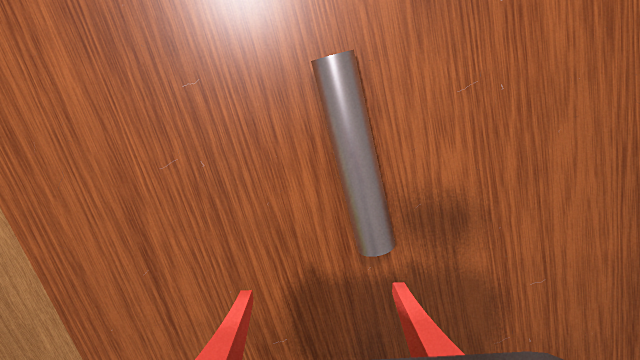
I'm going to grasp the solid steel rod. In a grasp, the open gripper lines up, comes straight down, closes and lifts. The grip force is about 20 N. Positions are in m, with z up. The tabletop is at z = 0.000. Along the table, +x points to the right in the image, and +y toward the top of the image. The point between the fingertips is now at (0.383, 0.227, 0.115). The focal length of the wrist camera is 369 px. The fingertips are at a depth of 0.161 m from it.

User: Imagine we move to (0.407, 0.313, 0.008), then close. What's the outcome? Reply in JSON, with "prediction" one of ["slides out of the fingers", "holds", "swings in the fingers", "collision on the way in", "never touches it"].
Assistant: {"prediction": "swings in the fingers"}
